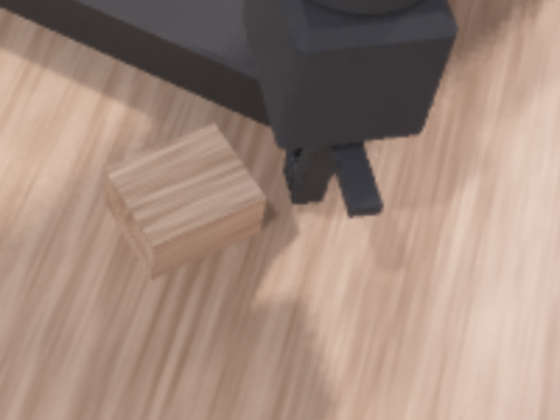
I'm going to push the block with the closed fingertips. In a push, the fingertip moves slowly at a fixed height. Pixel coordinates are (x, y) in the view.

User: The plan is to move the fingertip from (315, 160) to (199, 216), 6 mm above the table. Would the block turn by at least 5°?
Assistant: Yes.
